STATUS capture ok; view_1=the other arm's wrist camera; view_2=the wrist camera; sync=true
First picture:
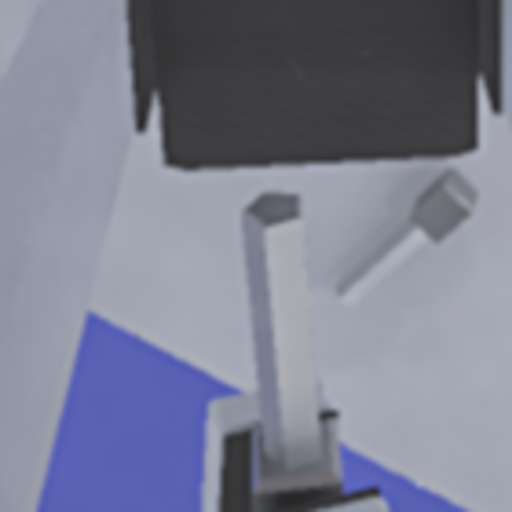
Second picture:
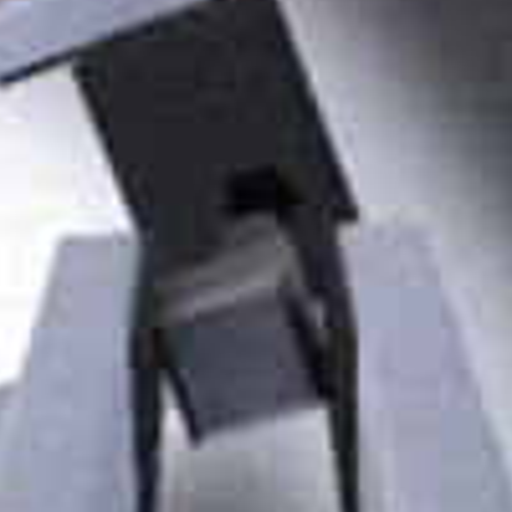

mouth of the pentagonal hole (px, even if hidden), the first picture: [287, 111]
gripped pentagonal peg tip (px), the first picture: [274, 206]
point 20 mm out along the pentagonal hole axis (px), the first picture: [294, 269]
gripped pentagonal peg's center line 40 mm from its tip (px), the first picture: [299, 494]
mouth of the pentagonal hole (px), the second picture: [260, 204]
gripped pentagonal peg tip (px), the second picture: [257, 246]
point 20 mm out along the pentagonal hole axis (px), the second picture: [256, 243]
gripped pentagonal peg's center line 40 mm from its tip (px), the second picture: [242, 337]
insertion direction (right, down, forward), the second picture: [-0.03, -0.18, 0.98]
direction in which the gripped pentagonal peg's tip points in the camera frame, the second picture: [-0.03, -0.14, 0.99]
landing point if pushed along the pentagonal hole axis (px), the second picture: [259, 224]
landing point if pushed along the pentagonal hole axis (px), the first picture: [269, 116]
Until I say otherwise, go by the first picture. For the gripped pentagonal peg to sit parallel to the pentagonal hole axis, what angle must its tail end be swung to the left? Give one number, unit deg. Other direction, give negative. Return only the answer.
2
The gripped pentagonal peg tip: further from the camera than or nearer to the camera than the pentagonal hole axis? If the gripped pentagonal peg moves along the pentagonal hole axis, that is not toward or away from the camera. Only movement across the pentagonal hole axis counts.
nearer
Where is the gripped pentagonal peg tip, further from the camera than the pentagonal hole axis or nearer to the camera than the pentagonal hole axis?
nearer
